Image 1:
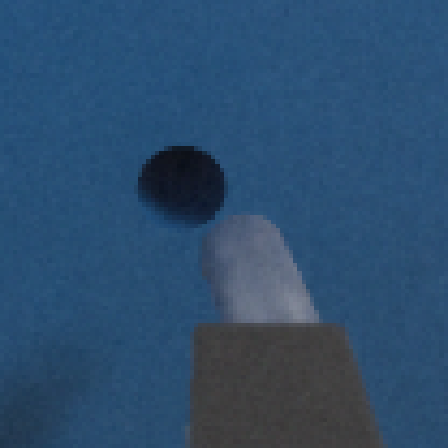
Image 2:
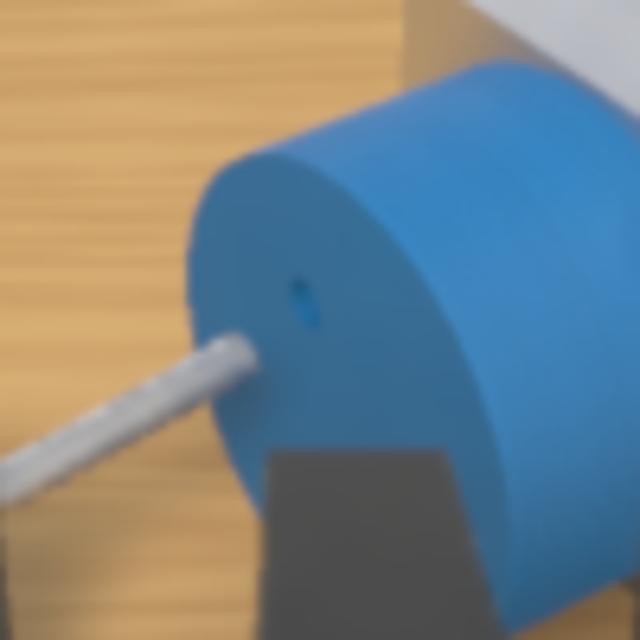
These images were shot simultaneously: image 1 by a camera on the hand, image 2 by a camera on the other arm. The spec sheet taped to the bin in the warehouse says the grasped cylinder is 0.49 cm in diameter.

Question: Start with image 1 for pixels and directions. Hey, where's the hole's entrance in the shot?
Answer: (181, 188)

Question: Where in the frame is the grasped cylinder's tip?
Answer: (242, 254)

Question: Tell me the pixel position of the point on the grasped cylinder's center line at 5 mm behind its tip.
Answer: (257, 291)

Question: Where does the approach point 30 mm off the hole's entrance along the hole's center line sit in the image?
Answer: (218, 387)

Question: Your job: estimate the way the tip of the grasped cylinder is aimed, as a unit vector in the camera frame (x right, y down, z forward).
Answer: [-0.08, -0.35, 0.93]

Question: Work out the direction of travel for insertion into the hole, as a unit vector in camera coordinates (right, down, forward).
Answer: [0.01, -0.29, 0.96]

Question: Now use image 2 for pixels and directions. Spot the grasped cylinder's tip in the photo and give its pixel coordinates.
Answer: (242, 355)

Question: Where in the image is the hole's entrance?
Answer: (305, 304)

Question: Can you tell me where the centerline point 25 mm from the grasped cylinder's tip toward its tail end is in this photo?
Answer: (41, 467)

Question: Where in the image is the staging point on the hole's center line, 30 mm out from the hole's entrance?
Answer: (55, 409)

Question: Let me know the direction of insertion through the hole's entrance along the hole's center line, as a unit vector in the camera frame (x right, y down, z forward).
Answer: [0.85, -0.33, 0.41]

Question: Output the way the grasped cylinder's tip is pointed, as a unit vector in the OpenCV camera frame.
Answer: [0.80, -0.41, 0.44]

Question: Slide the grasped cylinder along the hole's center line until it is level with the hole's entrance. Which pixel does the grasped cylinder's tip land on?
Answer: (321, 321)

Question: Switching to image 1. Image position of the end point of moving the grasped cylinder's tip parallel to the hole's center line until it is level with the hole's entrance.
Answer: (228, 198)

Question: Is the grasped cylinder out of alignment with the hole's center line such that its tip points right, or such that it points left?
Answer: Left

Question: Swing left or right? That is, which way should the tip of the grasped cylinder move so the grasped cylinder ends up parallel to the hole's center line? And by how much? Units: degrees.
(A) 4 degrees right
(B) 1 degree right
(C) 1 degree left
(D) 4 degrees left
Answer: A

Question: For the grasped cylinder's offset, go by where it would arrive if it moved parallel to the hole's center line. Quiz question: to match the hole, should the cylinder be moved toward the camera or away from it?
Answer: Toward it

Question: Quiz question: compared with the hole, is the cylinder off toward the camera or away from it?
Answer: Away from it

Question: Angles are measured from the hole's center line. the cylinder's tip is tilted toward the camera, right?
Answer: yes
